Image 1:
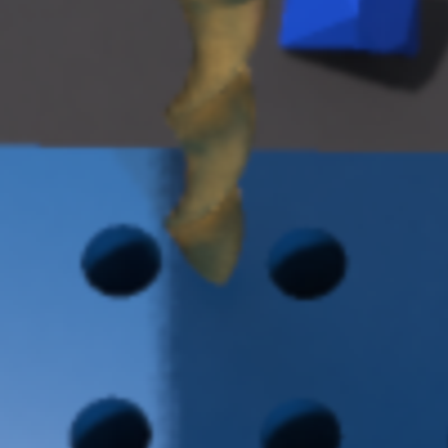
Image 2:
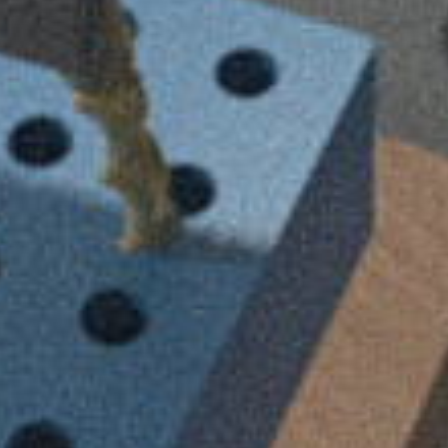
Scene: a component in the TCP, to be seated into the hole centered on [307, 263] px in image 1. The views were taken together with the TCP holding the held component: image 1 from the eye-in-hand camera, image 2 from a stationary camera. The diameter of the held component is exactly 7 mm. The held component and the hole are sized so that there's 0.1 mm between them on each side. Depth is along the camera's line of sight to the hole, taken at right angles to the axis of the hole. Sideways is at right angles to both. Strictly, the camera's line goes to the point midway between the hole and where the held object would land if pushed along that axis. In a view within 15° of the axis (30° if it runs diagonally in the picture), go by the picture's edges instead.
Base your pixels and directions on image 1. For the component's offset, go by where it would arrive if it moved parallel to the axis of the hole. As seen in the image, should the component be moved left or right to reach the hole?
Right

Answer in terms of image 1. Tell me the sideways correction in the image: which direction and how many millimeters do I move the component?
Right, 8.7 mm

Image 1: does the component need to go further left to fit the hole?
no

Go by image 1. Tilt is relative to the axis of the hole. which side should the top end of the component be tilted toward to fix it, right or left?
left

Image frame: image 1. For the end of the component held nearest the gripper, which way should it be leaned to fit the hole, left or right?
left

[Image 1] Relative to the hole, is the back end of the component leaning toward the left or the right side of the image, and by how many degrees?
Toward the right side, 13 degrees
